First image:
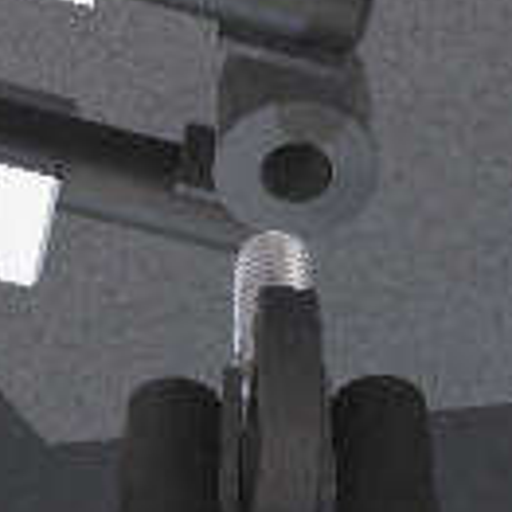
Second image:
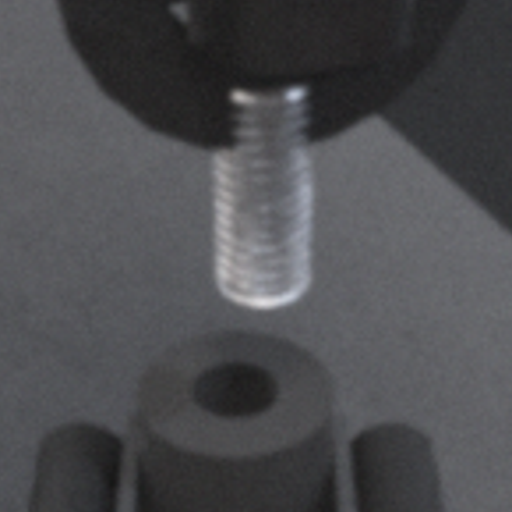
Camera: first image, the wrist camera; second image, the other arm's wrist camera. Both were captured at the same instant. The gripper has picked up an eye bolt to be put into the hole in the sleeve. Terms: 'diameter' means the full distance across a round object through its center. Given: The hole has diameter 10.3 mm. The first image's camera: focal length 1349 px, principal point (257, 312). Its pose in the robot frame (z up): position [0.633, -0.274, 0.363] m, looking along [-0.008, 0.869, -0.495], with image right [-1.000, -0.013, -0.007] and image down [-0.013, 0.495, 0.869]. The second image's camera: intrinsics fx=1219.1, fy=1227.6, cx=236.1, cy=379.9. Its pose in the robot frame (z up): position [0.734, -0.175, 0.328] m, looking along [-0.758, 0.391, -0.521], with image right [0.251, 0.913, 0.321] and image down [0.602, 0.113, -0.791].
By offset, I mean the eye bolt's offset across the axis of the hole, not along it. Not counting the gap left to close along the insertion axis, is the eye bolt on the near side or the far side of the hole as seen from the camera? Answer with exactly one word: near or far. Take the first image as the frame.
far
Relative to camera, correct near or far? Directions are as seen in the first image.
Near
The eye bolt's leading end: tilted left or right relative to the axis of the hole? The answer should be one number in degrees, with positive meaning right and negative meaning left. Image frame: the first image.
0.0
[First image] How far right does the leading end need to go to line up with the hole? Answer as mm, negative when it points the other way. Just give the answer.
3
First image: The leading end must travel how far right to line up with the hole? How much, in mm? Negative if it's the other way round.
3
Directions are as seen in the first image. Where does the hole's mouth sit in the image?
(296, 173)
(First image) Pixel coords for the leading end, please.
(274, 259)
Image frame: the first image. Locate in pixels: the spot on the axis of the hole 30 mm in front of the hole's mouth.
(301, 311)
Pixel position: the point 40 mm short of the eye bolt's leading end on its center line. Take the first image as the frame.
(277, 485)
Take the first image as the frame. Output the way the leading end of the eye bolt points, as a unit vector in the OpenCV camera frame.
[0.00, -0.65, 0.76]
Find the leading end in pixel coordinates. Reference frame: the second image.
(262, 282)
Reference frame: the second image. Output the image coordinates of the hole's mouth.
(235, 389)
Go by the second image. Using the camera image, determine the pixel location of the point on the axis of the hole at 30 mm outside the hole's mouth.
(232, 158)
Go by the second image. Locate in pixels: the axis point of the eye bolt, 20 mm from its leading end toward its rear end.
(263, 108)
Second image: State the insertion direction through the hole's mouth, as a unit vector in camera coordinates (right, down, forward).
[0.01, 0.78, 0.62]
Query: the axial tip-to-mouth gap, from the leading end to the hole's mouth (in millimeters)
17 mm
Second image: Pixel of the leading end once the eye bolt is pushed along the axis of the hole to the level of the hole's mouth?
(262, 402)
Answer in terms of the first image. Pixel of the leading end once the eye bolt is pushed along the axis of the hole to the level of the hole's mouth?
(274, 186)
